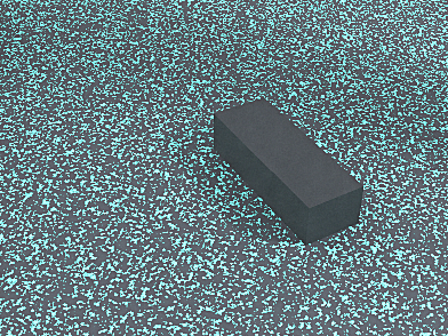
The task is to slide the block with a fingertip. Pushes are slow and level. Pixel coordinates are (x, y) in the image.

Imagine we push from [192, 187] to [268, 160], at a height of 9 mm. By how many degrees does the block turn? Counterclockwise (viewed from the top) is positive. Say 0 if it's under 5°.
-25
